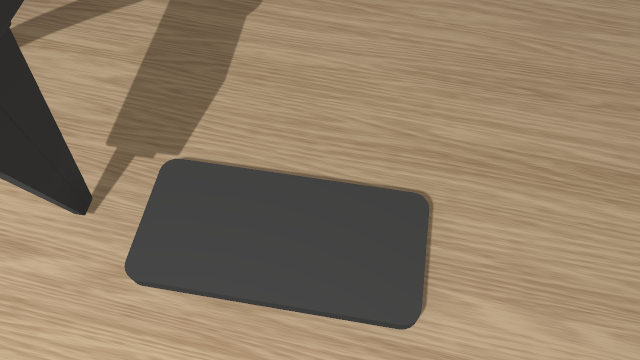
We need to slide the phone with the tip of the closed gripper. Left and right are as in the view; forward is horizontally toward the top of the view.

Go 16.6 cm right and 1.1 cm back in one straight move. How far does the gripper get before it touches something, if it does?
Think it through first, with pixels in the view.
Path of the gripper's tip: (85, 207) to (394, 223)
Height above the table: 0.5 cm to 0.5 cm
After 3.3 cm, a finger hits the phone at (142, 217).
Answer: About 3.3 cm
